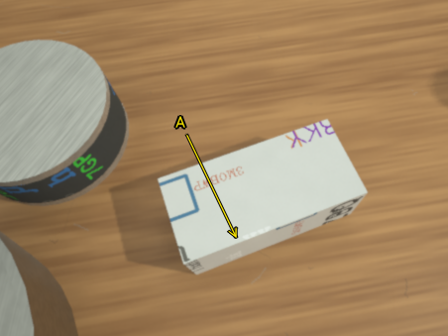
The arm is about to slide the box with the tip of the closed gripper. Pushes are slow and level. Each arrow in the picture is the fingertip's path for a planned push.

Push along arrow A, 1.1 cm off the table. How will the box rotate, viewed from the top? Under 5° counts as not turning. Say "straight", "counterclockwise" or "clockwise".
counterclockwise

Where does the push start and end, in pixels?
From (186, 135) to (235, 236)
